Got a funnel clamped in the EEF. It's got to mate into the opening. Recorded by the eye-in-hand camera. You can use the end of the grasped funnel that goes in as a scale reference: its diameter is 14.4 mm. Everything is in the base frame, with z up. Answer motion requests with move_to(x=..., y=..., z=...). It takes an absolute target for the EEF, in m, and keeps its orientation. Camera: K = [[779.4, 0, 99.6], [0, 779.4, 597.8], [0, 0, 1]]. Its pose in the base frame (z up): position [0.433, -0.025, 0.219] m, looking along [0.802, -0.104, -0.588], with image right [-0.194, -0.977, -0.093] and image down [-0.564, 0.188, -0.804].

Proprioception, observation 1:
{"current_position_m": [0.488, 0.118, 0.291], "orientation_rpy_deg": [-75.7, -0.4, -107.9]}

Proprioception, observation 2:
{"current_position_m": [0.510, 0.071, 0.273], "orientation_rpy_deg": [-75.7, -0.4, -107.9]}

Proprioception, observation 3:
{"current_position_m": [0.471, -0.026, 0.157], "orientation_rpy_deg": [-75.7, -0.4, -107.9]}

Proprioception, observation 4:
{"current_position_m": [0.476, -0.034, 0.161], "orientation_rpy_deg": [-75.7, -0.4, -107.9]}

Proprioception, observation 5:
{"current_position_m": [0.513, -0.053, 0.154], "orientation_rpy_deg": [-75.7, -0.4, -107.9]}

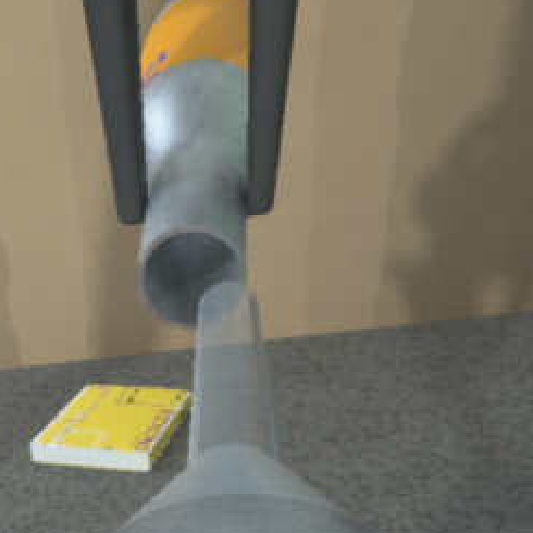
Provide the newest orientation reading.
[-75.7, -0.4, -107.9]
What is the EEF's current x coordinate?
0.513 m
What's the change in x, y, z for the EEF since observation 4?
[0.037, -0.019, -0.007]
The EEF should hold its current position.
move_to(x=0.513, y=-0.053, z=0.154)
